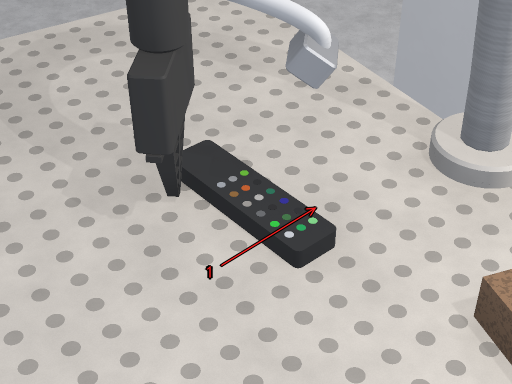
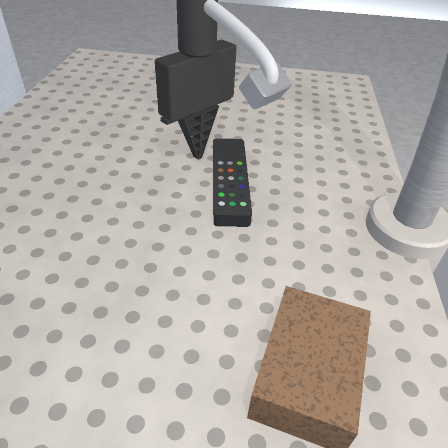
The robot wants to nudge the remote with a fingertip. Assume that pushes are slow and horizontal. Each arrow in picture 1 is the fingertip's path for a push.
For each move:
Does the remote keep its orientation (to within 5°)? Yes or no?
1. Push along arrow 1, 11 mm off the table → No
